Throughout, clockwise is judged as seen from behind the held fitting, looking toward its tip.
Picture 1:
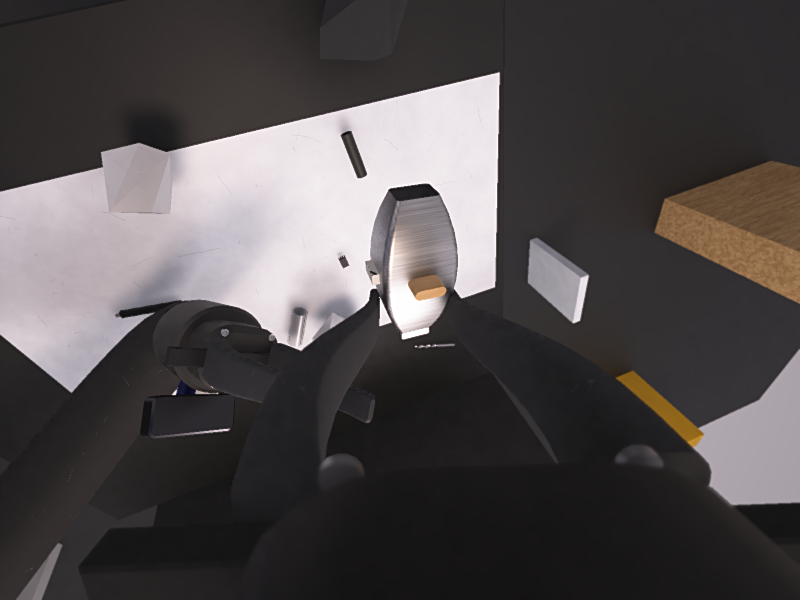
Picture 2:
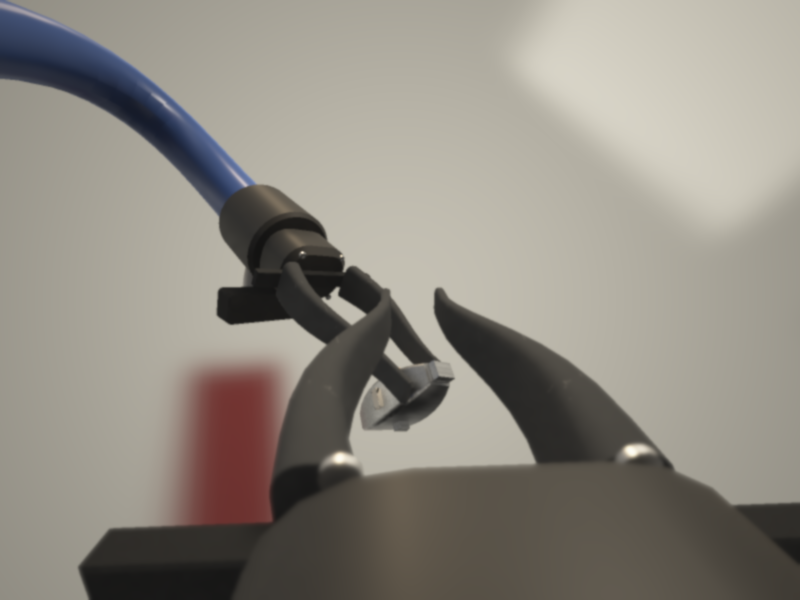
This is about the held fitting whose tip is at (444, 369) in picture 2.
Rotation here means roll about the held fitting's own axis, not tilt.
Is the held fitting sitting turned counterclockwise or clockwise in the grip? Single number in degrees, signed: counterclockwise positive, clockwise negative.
16
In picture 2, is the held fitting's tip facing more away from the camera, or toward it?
Toward
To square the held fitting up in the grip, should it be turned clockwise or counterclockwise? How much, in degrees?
16 degrees clockwise
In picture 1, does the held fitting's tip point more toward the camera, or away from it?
Away
